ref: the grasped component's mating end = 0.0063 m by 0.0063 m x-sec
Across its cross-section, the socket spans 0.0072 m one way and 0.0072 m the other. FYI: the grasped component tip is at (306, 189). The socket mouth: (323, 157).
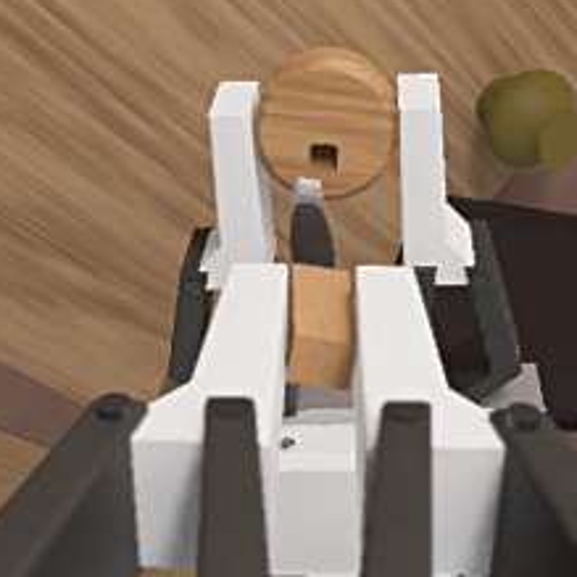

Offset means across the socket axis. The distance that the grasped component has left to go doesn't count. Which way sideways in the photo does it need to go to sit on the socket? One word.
right

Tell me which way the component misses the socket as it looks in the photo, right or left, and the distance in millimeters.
Left, 2.9 millimeters

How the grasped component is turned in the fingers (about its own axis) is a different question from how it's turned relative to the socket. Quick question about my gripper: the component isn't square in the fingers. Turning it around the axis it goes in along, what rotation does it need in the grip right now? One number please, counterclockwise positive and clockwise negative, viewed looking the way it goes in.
9°

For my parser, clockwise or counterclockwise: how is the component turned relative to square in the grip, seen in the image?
clockwise

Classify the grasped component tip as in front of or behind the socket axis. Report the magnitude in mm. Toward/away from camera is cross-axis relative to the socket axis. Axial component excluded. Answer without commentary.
Behind, 5.4 mm

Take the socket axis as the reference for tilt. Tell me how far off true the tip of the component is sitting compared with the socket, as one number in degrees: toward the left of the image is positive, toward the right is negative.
5°

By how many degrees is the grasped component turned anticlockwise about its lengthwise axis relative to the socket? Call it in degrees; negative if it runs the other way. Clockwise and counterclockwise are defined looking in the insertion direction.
-6

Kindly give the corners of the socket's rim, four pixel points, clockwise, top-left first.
(310, 142), (339, 145), (336, 172), (307, 169)

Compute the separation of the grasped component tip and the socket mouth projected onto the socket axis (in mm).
10.1 mm

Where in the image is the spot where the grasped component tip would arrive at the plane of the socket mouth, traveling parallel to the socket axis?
(308, 175)
